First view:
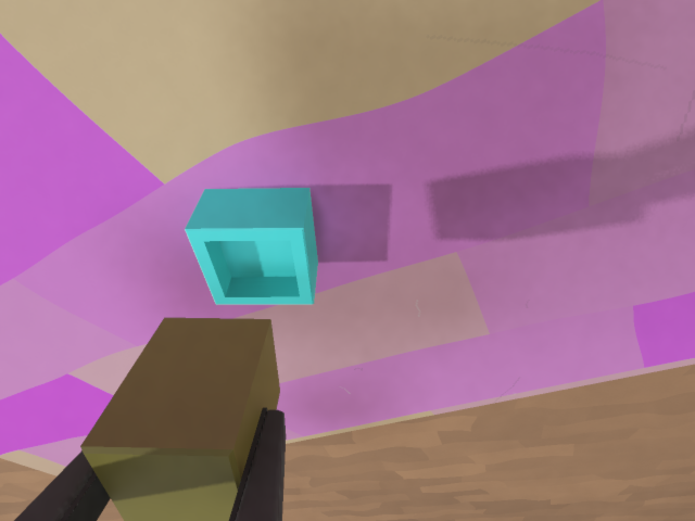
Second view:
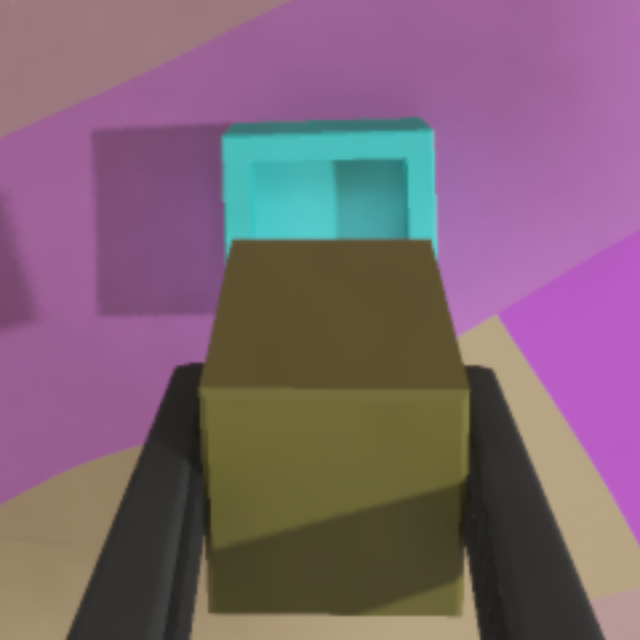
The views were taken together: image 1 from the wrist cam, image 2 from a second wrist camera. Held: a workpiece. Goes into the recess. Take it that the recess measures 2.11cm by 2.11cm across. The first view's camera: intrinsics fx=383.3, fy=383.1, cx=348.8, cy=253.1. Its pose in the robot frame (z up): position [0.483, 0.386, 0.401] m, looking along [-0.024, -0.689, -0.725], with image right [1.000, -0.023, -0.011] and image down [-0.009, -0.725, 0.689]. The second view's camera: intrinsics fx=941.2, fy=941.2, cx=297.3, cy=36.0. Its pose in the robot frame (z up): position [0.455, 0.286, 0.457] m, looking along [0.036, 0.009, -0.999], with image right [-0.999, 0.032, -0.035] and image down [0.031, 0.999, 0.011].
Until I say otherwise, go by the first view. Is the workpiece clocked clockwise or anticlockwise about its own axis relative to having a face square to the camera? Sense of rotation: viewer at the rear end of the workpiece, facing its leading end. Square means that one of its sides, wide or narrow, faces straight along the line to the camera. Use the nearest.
Anticlockwise
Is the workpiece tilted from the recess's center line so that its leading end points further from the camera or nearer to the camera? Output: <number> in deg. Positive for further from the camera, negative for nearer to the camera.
+12
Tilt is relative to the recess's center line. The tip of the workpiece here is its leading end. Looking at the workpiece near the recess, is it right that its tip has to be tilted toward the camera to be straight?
Yes
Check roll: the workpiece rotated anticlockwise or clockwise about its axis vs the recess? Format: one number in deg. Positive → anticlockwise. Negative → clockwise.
-1
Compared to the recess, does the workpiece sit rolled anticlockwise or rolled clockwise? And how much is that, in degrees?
Clockwise, 1°
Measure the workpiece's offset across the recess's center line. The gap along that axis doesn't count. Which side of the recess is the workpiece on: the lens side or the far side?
the lens side
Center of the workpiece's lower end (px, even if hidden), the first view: [227, 354]
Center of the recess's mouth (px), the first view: [255, 271]
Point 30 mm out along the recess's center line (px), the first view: [227, 377]
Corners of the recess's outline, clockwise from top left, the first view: [203, 241], [290, 240], [299, 296], [225, 297]
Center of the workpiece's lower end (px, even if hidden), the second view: [331, 326]
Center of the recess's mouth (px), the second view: [330, 239]
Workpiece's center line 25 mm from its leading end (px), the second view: [334, 492]
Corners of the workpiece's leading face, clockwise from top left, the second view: [238, 241], [424, 241], [421, 407], [242, 406]
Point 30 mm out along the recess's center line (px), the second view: [329, 305]
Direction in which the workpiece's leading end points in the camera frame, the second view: [0.03, -0.22, 0.97]
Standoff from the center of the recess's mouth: 27 mm
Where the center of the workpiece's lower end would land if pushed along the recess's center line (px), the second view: [331, 262]
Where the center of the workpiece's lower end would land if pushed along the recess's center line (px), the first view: [252, 262]
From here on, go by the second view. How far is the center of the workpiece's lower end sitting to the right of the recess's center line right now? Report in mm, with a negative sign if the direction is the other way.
0
